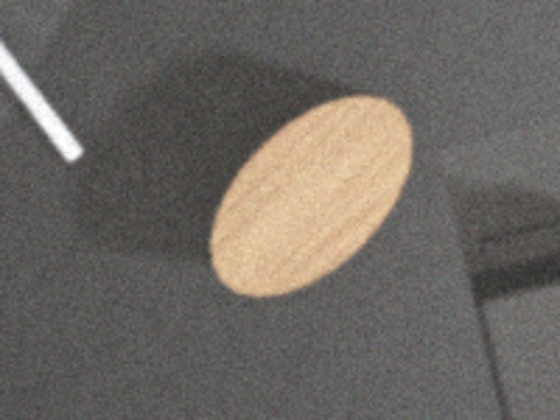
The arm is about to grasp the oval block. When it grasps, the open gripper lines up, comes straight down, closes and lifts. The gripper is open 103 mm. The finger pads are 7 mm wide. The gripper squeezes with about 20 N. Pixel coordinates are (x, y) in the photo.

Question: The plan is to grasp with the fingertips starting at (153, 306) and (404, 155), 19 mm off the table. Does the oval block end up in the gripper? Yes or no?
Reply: No
